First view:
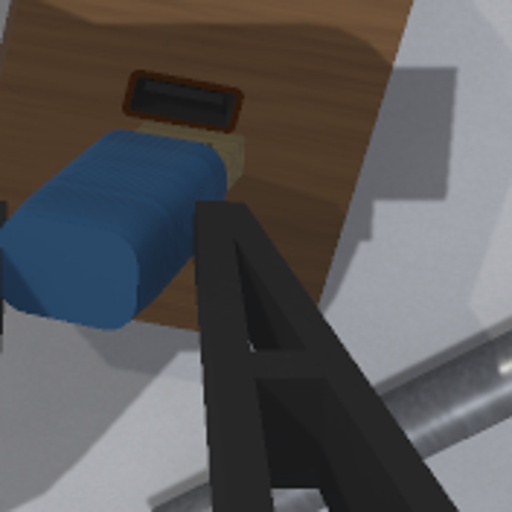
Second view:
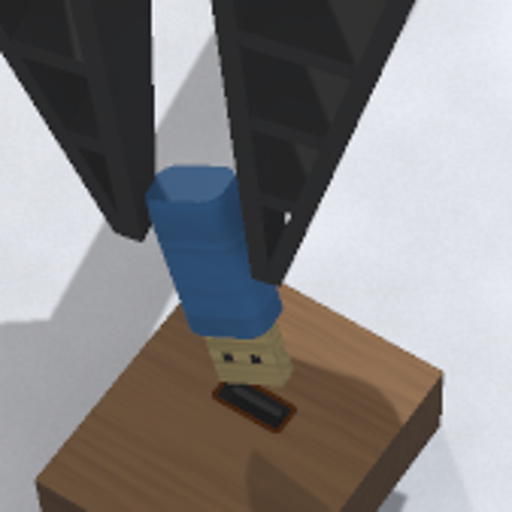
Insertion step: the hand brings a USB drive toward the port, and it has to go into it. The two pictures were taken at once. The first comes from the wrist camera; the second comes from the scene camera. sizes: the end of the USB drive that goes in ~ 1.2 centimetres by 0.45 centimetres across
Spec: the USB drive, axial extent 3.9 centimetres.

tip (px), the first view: (194, 146)
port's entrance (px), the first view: (182, 102)
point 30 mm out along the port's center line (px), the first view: (196, 256)
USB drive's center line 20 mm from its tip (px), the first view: (135, 204)
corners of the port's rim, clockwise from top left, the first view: (137, 75), (237, 94), (227, 128), (128, 109)
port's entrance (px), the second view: (254, 402)
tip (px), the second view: (257, 376)
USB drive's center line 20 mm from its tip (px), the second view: (223, 280)
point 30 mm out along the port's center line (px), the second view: (248, 305)
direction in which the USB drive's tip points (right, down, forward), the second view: [0.24, 0.75, 0.62]
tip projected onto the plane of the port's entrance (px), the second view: (258, 405)
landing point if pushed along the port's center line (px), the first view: (190, 103)

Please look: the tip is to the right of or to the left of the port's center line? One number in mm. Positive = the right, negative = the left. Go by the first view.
0.9

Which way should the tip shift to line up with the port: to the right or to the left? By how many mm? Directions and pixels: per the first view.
0.9 mm left

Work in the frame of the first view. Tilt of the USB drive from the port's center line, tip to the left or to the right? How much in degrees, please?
19° right

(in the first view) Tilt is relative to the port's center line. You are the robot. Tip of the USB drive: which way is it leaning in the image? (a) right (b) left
a

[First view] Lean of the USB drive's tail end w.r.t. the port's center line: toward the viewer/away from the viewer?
toward

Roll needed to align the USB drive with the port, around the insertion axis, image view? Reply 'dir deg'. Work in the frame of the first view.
cw 12

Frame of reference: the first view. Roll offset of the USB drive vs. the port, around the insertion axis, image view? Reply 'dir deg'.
ccw 12

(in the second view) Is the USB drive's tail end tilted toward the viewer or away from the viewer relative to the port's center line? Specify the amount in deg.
22° away
